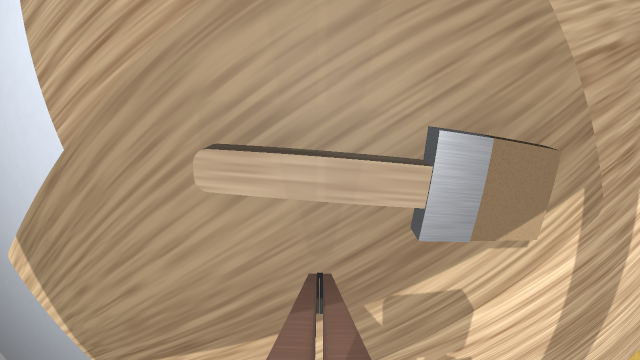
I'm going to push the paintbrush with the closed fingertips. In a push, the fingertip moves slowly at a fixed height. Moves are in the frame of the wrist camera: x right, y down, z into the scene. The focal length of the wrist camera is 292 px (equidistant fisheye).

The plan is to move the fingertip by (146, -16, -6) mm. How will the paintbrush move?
It slides along with almost no turn.

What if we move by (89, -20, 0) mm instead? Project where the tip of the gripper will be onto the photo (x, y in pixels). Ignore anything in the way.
(493, 230)

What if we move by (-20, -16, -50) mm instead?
(252, 283)
